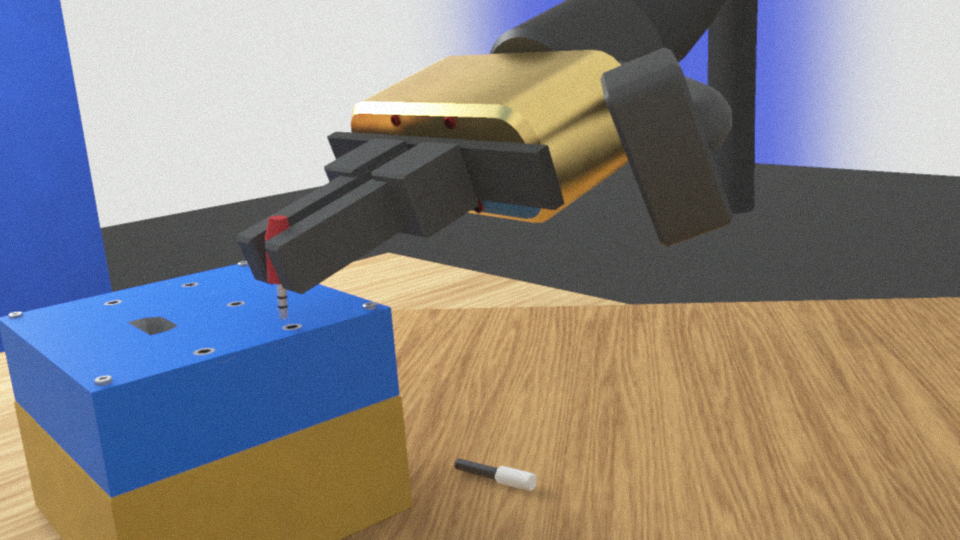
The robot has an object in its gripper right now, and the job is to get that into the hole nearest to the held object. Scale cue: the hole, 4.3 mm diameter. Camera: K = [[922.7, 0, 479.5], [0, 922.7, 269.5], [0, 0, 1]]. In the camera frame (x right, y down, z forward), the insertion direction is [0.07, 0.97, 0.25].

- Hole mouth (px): (291, 327)
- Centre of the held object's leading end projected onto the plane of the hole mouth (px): (284, 326)
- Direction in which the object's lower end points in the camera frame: [-0.01, 0.96, 0.27]
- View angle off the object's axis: 72°
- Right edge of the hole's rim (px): (298, 326)
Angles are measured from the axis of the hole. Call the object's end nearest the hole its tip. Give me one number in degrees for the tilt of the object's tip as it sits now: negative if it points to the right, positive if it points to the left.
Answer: +4°
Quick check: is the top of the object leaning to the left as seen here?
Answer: No.
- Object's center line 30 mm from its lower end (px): (278, 235)
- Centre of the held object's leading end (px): (283, 318)
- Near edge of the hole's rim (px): (292, 328)
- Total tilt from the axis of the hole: 4°
